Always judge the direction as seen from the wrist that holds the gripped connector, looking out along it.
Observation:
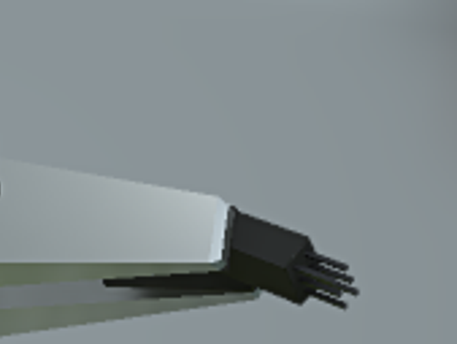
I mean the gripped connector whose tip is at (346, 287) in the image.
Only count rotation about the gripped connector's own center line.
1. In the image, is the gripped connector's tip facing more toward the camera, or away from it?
Toward

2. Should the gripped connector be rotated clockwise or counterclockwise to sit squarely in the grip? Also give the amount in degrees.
Clockwise, 21.0°
